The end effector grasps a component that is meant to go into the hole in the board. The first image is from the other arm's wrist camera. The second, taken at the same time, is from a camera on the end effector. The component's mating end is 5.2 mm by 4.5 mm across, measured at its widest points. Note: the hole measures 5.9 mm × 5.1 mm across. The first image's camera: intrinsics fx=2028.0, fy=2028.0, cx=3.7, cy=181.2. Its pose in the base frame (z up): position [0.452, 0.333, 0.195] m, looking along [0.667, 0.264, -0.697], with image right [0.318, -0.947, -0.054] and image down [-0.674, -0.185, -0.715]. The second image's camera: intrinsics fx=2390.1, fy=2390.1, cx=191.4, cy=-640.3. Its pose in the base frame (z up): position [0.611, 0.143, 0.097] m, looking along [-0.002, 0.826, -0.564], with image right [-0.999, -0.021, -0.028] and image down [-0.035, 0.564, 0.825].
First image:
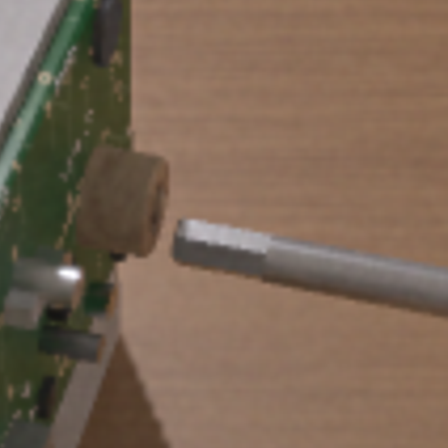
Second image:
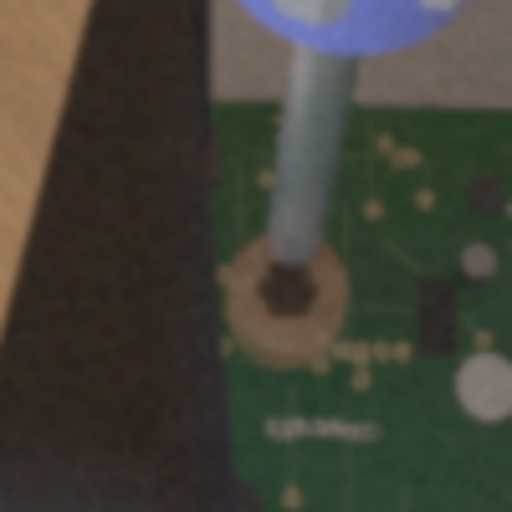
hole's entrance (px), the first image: (157, 207)
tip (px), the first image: (175, 240)
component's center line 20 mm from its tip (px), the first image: (362, 276)
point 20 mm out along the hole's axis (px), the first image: (345, 243)
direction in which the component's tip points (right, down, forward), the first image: [-0.95, -0.18, 0.25]
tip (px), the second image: (295, 239)
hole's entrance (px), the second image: (288, 288)
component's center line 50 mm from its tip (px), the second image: (324, 62)
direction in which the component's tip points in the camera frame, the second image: [-0.01, 0.57, 0.82]
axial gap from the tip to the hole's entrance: 2.2 mm
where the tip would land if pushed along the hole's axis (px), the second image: (293, 245)
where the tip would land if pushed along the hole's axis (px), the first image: (156, 236)

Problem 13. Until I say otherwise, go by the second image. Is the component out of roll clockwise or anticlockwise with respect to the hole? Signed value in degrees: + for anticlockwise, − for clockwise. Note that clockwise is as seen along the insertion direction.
2

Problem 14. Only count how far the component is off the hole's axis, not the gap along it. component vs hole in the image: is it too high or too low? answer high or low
high

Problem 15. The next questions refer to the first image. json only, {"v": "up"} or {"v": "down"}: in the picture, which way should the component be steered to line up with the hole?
{"v": "up"}

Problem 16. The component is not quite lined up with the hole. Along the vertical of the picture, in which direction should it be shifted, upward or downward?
Upward
